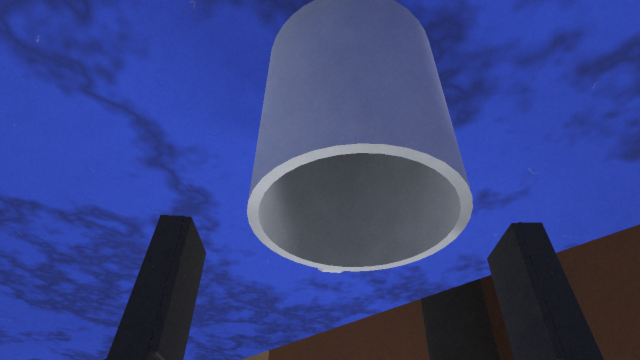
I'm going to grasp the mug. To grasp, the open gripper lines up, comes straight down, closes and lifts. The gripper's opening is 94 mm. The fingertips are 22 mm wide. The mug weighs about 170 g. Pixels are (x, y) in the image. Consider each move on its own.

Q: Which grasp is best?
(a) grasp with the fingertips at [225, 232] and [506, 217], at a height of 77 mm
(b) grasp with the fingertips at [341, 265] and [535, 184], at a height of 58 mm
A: (a)
